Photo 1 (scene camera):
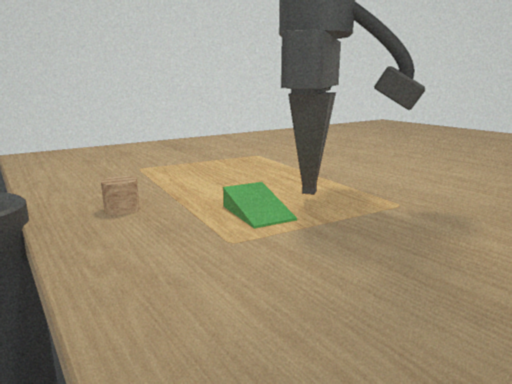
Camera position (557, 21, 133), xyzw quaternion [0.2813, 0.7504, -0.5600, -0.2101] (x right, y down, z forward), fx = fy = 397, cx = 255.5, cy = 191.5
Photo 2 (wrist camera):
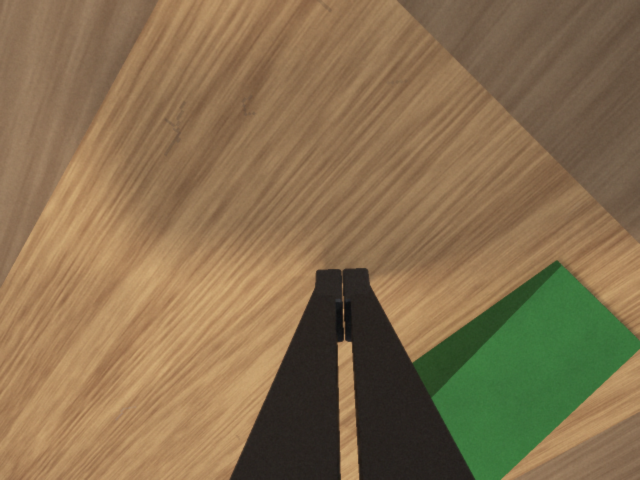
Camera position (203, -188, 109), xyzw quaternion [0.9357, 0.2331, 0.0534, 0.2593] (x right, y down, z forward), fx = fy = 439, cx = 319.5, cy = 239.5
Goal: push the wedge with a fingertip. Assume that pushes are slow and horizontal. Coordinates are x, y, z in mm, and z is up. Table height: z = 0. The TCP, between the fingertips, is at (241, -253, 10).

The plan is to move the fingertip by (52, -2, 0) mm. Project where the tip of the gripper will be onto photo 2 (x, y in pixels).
(486, 356)

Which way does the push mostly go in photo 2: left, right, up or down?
right

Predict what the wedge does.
It slides, and turns clockwise by about 15° (seen from above).
